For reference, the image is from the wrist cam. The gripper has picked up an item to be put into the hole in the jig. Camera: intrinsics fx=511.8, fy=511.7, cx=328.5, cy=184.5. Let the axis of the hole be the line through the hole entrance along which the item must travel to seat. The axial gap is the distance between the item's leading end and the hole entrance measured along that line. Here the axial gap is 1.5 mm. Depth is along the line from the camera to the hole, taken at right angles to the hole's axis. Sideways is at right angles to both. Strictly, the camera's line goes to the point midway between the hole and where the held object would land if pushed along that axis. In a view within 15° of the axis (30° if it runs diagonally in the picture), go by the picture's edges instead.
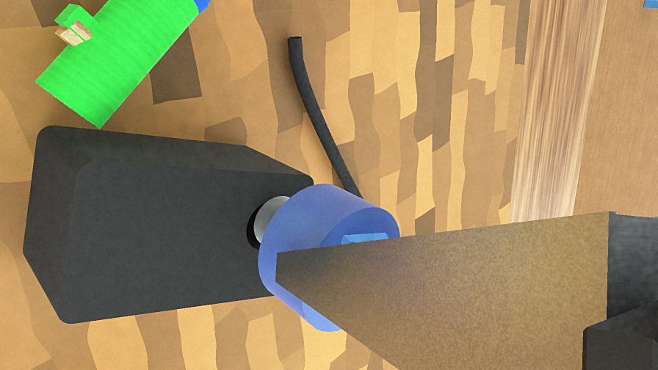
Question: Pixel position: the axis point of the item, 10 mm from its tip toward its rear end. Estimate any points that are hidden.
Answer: (296,233)

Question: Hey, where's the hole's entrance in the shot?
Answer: (269,225)

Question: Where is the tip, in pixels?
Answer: (275,220)

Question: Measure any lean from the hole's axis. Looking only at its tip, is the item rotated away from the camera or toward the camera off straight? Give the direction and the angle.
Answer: Toward the camera, 2°

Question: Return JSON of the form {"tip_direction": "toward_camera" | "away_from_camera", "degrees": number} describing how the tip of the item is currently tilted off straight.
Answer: {"tip_direction": "toward_camera", "degrees": 2}

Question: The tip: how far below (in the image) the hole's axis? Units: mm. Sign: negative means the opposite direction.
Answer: -2.2

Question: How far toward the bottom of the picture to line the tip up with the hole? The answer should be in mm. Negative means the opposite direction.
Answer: 2.2

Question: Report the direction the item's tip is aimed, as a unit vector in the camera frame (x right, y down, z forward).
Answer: [-0.66, -0.33, 0.68]
